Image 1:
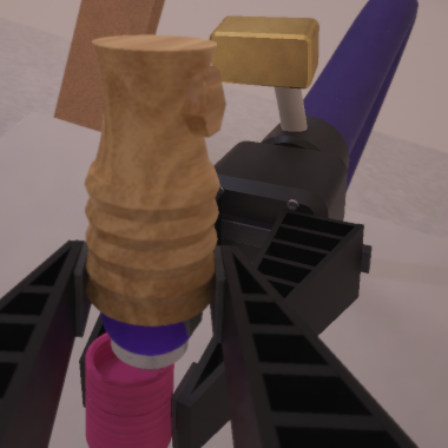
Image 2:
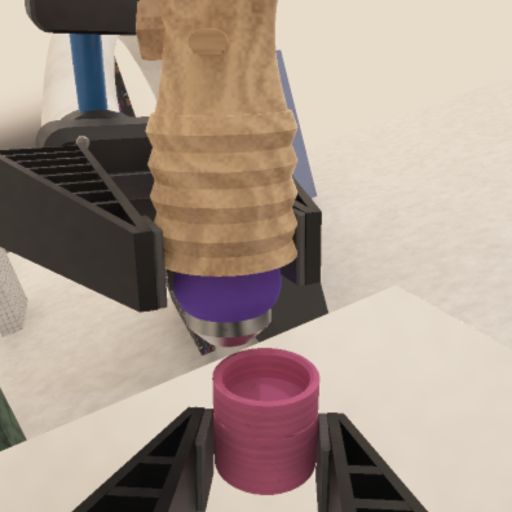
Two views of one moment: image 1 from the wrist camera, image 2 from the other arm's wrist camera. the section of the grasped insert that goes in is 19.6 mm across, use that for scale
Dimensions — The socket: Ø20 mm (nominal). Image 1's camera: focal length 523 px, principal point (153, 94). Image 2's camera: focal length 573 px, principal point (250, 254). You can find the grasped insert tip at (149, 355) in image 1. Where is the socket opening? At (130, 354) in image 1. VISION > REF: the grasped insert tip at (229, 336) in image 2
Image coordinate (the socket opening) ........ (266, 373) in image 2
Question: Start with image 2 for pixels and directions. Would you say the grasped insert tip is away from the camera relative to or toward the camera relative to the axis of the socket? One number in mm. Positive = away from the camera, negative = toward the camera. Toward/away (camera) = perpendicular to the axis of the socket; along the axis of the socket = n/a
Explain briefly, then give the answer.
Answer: Image 2: tip at (229, 336), socket at (266, 373)
Image 1: tip at (149, 355), socket at (130, 354)
Let g be the gap along the axis, d the offset away from image 2's camera, and s the offset to the right in image 2
s ≈ -8.4 mm
In image 2 it looks 8.2 mm out along the axis: 0.85 g + 0.52 d + 0.02 s = 8.2
In image 1 it looks -0.3 mm out along the axis: 0.81 g - 0.53 d + 0.26 s = -0.3
Solving: g = 6.2 mm, d = 5.9 mm
=> 5.9
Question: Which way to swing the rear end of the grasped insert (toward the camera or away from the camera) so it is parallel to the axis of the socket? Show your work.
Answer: If it were straight, the grasped insert would be seen about 62° from end-on
It's seen about 65° from end-on
Its rear end leans 65 - 62 = 3° away from the camera, so its tip points toward the camera
=> Toward
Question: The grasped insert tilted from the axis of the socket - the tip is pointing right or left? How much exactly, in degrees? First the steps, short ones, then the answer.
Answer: Tip at (229, 336)
50 mm back along its center line: (221, 116)
If it were straight, that would be at (226, 117)
The difference has a component of 5.0 px left
At about 4.87 px/mm, that's 5.0 / 4.87 = 1.0 mm
Its rear end leans asin(1.0 / 50) = 1° that way, so its tip points right
=> Right, 1 degree
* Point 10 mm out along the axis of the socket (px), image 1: (130, 320)
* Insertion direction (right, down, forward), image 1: [-0.02, 0.99, 0.17]
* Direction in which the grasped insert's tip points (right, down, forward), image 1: [-0.02, 0.98, 0.22]
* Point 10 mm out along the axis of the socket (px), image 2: (266, 334)
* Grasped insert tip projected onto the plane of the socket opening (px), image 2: (229, 360)
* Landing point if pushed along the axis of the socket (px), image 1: (148, 377)
